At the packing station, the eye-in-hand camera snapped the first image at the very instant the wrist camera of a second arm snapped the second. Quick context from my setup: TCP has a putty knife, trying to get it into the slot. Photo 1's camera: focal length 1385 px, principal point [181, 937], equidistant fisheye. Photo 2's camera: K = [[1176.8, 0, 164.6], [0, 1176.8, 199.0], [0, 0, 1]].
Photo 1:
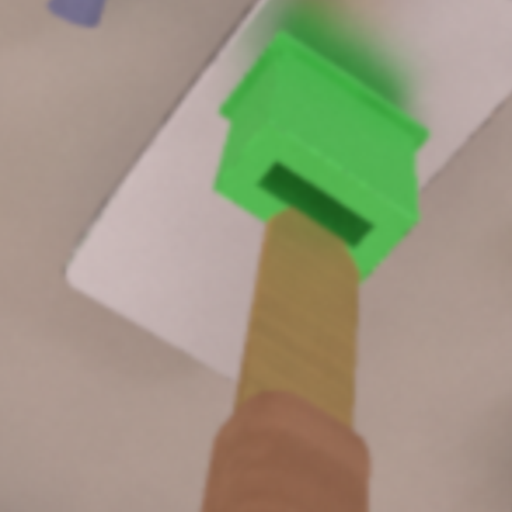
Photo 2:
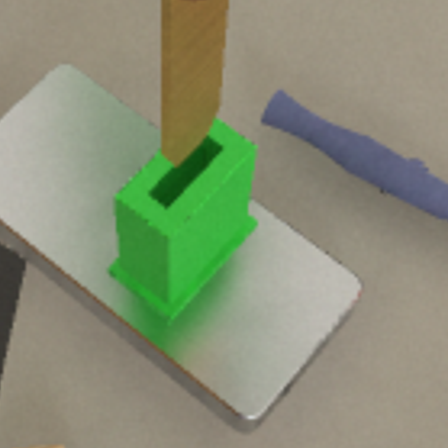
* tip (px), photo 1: [315, 226]
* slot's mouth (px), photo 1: [315, 205]
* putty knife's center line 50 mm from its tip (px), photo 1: [297, 392]
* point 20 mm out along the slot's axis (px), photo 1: [310, 258]
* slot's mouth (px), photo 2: [186, 170]
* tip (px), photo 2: [190, 150]
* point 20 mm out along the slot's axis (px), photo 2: [188, 123]
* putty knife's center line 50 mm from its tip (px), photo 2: [195, 5]
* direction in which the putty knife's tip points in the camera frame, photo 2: [0.00, 0.44, 0.90]
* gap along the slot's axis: 10 mm
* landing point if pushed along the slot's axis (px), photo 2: [189, 172]
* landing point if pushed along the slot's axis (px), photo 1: [317, 201]
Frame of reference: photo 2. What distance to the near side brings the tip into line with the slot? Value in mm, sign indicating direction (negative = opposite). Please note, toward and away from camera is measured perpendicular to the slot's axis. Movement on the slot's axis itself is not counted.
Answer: 0
